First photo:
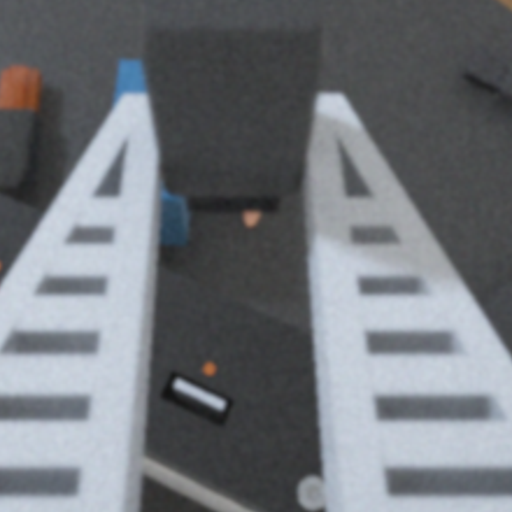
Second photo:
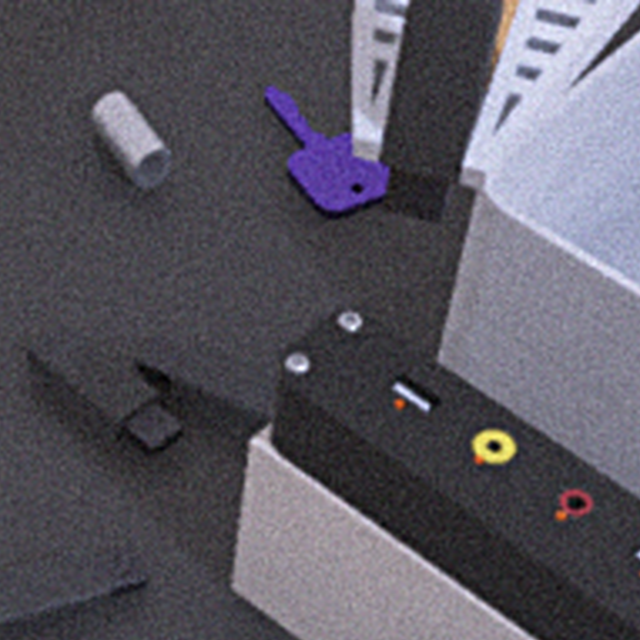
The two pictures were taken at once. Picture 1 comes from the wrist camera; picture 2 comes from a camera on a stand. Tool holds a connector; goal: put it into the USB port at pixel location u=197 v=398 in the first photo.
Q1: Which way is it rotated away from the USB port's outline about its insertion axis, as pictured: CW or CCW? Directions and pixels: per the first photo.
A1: CCW

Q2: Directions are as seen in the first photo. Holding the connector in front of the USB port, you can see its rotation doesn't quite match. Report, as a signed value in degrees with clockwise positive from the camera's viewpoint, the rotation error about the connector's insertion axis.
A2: -24 degrees

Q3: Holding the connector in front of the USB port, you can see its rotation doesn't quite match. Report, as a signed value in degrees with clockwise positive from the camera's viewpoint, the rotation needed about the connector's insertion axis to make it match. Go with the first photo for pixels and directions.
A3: +24 degrees

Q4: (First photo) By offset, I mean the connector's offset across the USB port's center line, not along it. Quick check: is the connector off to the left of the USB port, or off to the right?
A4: It's off to the right.

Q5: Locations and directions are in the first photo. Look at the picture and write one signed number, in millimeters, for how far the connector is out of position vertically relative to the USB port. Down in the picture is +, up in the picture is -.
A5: -15.0 mm

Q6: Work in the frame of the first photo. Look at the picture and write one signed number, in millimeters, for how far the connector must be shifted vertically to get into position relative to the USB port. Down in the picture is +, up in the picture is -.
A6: +15.0 mm
